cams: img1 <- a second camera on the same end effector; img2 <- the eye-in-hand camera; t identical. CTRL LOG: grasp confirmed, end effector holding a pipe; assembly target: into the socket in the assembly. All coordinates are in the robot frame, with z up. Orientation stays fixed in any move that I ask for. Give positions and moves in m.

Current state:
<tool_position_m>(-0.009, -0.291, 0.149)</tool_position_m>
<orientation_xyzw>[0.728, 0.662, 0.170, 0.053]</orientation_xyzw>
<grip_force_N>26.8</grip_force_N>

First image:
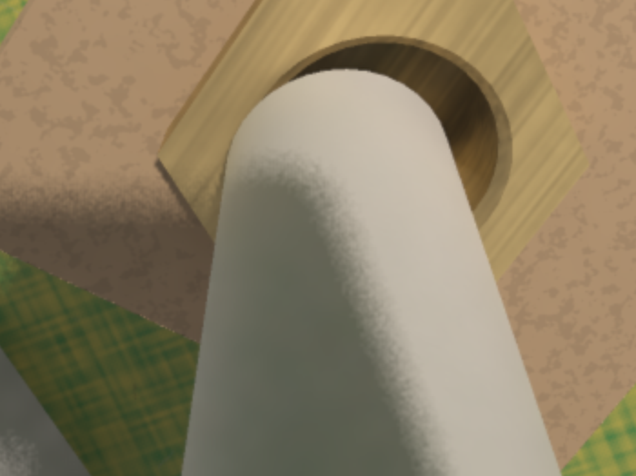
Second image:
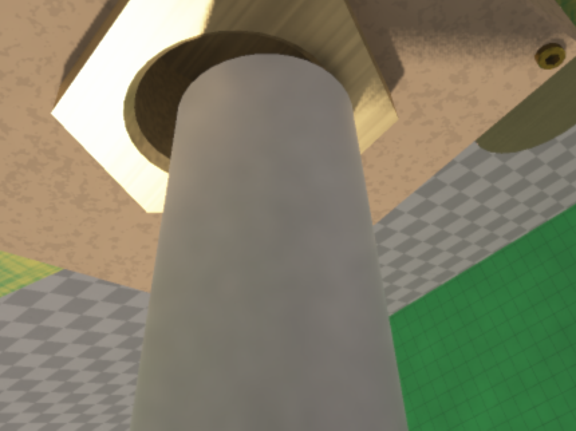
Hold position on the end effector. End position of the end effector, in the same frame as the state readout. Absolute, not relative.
(-0.009, -0.291, 0.149)
